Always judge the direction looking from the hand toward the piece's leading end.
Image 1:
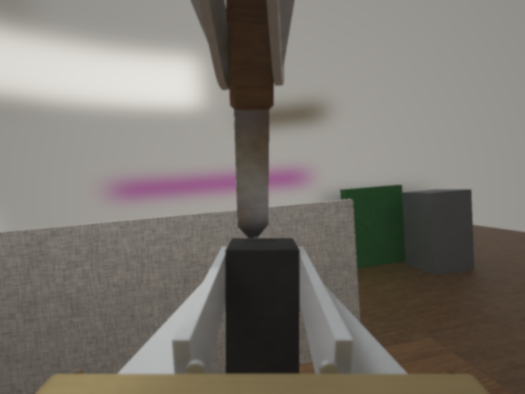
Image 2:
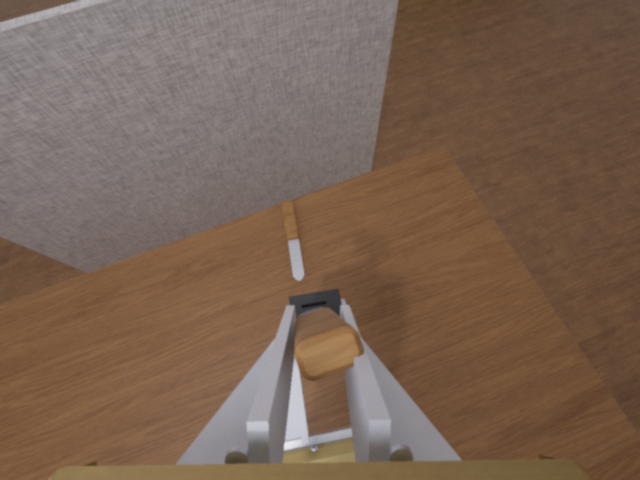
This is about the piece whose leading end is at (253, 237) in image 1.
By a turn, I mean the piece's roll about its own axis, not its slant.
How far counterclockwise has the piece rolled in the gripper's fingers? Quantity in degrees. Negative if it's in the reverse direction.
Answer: 18
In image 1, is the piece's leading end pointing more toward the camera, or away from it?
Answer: Away
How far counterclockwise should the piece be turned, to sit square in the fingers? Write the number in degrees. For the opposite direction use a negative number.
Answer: -18
